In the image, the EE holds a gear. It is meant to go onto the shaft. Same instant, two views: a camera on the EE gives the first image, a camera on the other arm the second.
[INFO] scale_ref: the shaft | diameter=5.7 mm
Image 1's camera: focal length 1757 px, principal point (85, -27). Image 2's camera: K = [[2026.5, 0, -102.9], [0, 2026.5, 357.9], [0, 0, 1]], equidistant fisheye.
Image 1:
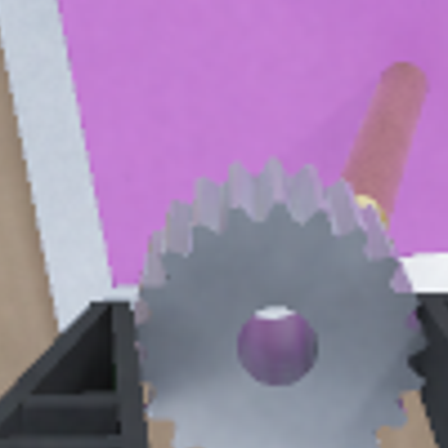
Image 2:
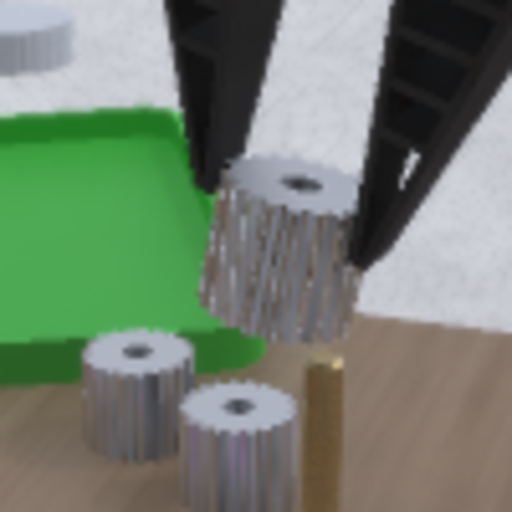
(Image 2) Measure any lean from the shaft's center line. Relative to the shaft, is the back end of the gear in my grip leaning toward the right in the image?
Yes
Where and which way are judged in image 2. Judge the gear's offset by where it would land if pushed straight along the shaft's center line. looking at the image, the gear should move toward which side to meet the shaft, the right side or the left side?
the right side
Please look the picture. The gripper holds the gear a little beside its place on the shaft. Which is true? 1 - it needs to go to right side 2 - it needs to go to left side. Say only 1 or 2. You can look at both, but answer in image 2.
1
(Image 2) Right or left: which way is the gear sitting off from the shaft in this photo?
left
